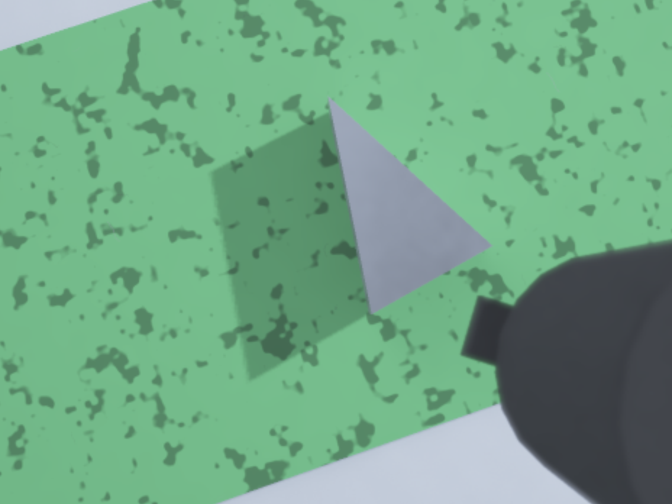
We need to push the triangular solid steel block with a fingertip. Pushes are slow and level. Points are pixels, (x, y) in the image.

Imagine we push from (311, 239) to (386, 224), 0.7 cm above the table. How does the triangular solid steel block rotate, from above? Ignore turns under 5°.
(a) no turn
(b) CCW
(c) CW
a
